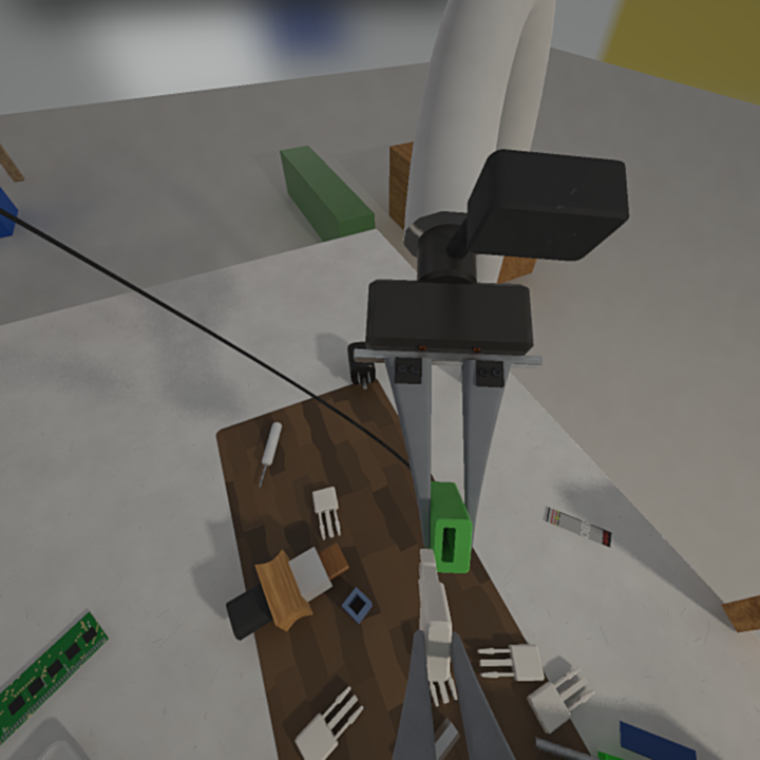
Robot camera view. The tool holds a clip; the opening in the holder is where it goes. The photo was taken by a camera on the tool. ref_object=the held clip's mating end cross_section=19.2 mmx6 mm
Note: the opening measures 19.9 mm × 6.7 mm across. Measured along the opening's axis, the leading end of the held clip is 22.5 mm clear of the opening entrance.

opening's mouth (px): (448, 545)
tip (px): (425, 566)
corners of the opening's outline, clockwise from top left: (443, 527), (456, 527), (453, 562), (441, 562)
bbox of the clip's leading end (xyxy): [418, 548, 432, 583]
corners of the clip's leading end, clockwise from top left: (420, 548), (432, 549), (431, 583), (418, 582)
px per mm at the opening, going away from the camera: 1.8
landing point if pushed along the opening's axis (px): (422, 539)
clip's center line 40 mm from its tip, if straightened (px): (435, 634)
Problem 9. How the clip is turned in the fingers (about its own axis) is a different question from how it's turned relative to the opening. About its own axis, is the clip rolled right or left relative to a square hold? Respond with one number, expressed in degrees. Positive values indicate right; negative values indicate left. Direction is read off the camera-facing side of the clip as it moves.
0
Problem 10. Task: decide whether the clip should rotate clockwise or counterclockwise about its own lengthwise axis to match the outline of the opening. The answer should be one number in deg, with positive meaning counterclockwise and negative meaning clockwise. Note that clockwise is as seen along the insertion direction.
0
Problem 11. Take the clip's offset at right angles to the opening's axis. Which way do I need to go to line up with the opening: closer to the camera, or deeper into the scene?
Deeper into the scene.
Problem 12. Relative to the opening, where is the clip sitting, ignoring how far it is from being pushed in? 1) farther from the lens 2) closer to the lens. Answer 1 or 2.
2
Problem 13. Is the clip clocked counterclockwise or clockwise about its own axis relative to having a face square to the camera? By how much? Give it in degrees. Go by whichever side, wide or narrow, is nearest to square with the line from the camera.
clockwise, 10°
